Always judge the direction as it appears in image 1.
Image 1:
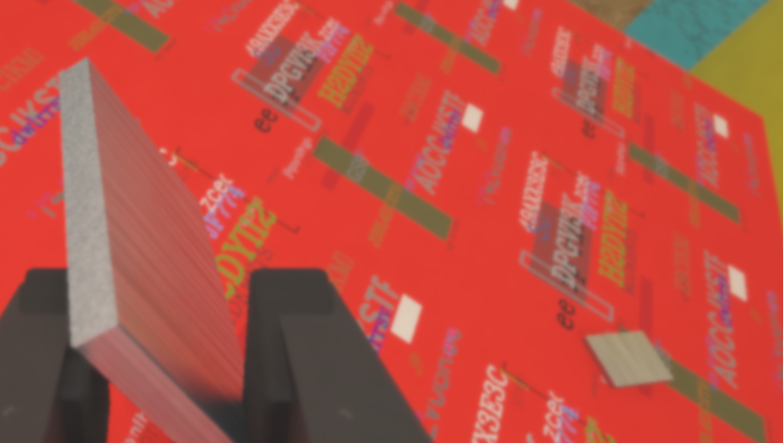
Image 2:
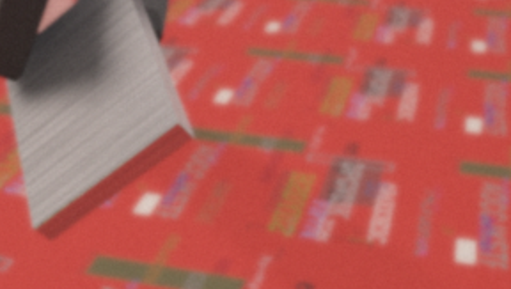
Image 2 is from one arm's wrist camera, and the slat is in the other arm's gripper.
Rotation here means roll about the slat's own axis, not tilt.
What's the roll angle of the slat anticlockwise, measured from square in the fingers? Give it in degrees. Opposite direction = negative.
31
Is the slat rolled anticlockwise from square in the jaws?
yes
